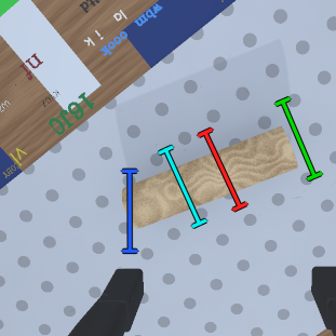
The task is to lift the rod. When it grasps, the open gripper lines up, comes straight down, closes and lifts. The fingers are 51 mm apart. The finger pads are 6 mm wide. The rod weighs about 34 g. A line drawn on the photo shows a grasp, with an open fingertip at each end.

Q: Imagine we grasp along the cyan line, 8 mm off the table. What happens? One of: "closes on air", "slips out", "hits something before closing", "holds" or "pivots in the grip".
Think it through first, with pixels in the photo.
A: Open fingertips: (165, 150) and (199, 223)
Way in: clear.
The fingers overlap it by 19 mm from their tips.
Width at the pads: 26 mm
Once gripped, the pads press on it head-on.
Weight: about 34 g
Center of mass: (209, 177), 19 mm horizontally from the middle of where it's gripped
The pads can hold that.
Answer: holds
